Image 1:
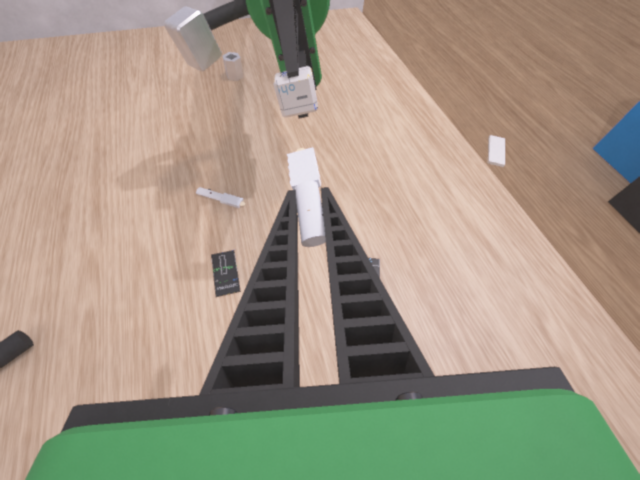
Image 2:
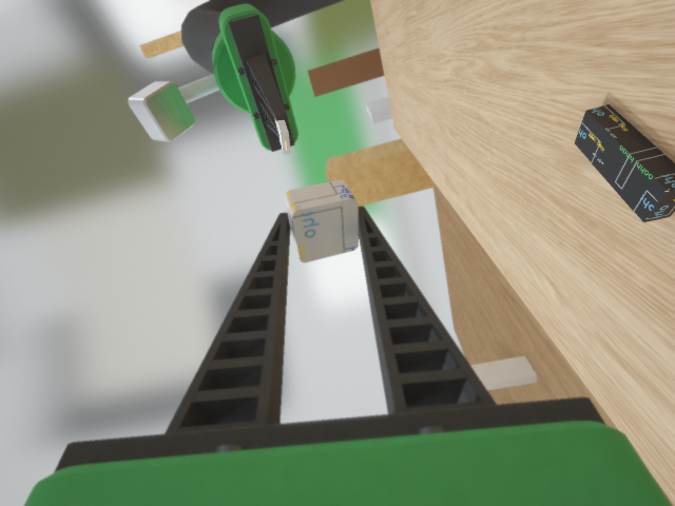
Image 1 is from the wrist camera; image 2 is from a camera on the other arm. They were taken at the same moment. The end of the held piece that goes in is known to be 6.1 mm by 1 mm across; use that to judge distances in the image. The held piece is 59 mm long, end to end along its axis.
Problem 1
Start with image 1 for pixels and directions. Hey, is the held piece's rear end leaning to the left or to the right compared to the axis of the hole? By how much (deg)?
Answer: 4° right
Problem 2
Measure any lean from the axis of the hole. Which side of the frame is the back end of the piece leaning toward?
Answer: Right
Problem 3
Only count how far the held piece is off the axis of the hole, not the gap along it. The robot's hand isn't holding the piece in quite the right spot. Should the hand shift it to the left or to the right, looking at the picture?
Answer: It should shift it to the right.
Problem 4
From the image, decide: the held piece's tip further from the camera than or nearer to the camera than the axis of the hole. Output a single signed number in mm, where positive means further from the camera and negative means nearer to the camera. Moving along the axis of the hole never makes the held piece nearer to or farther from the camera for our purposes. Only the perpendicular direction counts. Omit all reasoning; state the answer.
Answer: +0.3
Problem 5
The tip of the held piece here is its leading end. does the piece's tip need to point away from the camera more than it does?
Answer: yes
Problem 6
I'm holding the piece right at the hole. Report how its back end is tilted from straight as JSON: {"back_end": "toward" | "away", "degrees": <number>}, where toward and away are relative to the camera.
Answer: {"back_end": "away", "degrees": 4}
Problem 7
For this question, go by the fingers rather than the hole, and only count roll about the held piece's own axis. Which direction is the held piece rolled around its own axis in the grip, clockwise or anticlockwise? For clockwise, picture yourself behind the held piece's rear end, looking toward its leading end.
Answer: Anticlockwise
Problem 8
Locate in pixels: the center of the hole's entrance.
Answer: x=301, y=97
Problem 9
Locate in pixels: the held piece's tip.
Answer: x=300, y=148
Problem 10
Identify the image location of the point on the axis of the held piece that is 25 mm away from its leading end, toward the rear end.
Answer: x=305, y=181
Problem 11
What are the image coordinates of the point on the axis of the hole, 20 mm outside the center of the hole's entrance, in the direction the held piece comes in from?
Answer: x=302, y=110
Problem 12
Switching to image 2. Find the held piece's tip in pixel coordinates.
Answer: x=286, y=146
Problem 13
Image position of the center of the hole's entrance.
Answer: x=318, y=215
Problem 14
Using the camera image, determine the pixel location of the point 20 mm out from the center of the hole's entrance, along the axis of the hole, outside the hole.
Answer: x=306, y=190
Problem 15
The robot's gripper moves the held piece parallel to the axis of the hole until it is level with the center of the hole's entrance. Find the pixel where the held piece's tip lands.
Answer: x=318, y=212
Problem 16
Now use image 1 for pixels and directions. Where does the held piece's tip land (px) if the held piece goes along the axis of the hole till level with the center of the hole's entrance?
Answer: x=299, y=98
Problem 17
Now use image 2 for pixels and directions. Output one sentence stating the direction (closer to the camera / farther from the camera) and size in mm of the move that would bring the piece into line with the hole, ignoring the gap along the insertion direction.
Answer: Move it 1.6 mm farther from the camera.
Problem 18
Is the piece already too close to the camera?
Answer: Yes
